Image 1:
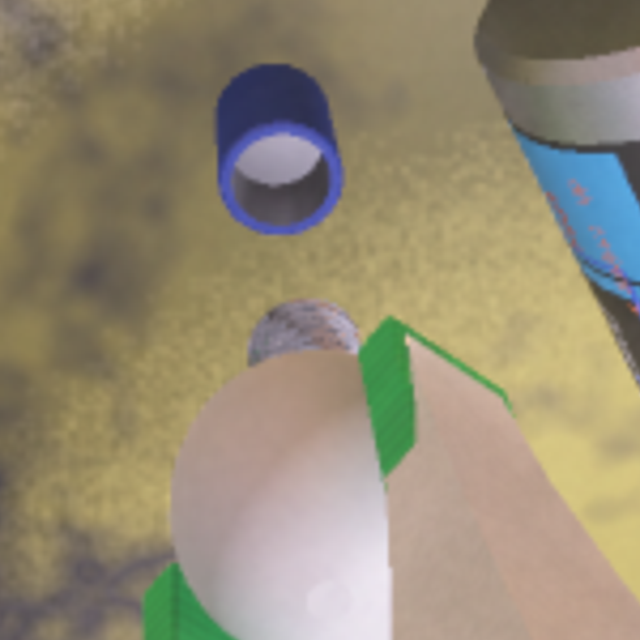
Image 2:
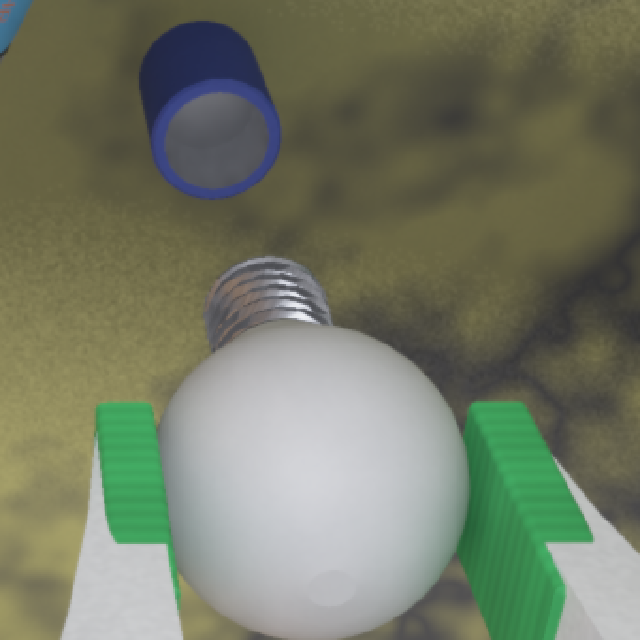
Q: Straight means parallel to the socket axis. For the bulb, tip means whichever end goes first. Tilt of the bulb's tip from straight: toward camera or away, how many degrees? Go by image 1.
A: Away, 2°
